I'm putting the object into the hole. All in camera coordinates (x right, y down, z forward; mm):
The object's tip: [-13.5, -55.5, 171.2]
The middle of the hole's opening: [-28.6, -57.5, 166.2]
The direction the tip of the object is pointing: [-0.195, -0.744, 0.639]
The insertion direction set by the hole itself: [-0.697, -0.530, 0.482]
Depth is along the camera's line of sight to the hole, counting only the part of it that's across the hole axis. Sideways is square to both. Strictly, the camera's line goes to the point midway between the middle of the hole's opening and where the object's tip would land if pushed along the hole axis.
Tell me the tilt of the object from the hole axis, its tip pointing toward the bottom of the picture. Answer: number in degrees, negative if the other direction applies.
-23
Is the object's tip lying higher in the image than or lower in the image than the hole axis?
higher
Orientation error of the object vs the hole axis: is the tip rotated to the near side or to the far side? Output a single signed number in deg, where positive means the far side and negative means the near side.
24
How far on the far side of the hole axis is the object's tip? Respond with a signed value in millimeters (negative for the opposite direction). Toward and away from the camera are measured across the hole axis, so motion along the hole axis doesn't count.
12.3
